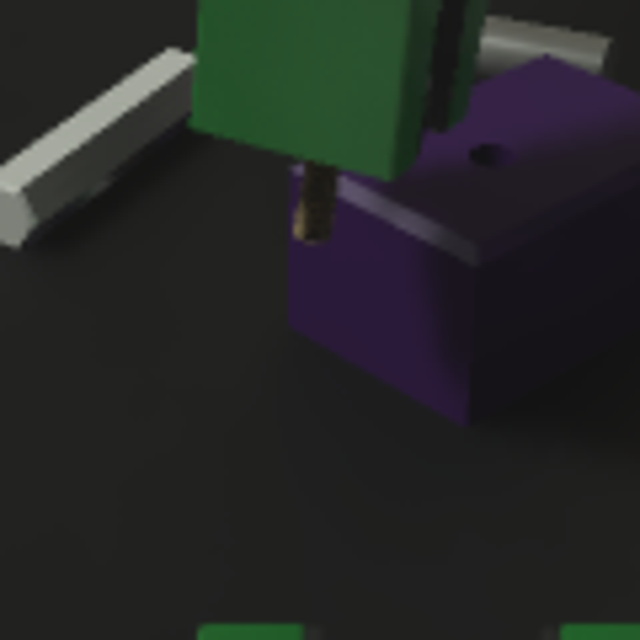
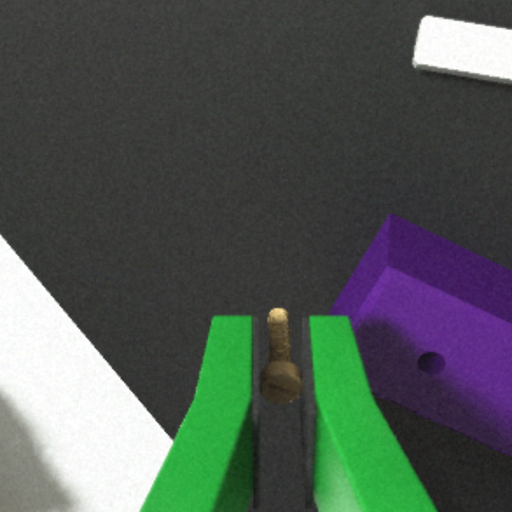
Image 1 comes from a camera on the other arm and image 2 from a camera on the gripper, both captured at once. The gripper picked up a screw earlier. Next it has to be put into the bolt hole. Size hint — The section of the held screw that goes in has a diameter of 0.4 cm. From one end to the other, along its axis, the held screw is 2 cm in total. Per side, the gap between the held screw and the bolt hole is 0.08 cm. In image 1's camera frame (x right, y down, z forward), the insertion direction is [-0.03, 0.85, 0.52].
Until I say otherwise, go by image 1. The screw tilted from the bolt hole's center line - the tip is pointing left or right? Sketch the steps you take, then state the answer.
Tip at [312, 236]
10 mm back along its center line: [324, 147]
If it were straight, that would be at [314, 152]
The difference has a component of 9.8 px right
At about 9.79 px/mm, that's 9.8 / 9.79 = 1.0 mm
Its rear end leans asin(1.0 / 10) = 6° that way, so its tip points left
Answer: left
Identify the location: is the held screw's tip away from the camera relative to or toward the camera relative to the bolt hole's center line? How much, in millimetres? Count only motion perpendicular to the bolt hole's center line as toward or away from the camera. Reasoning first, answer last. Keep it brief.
Image 1: tip at [312, 236], bolt hole at [492, 155]
Image 2: tip at [278, 315], bolt hole at [431, 363]
Let g be the gap along the axis, d the offset away from image 1's camera, and s the offset to the right in image 1
s ≈ -19.1 mm
In image 1 it looks -9.6 mm out along the axis: 0.88 g + 0.47 d + 0.02 s = -9.6
In image 2 it looks -28.7 mm across the axis (right is positive): 0.98 d + 0.21 s = -28.7
Solving: g = 3.0 mm, d = -25.2 mm
Answer: toward, 25.2 mm
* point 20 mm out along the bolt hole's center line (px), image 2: [433, 434]
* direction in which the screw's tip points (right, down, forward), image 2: [0.00, -0.50, 0.87]
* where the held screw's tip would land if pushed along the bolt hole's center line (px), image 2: [280, 306]
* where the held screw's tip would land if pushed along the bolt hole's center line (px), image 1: [311, 261]
